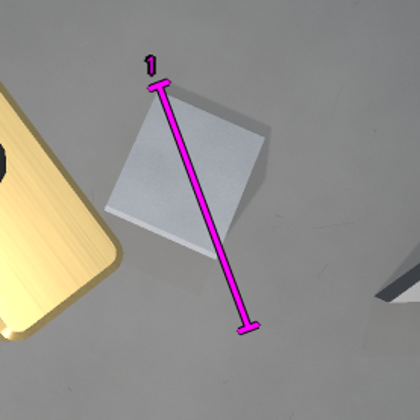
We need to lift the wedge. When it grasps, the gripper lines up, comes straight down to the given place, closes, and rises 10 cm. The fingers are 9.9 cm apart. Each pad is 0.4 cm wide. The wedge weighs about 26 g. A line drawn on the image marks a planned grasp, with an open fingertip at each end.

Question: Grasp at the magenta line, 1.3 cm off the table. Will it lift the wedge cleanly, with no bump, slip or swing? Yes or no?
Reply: No
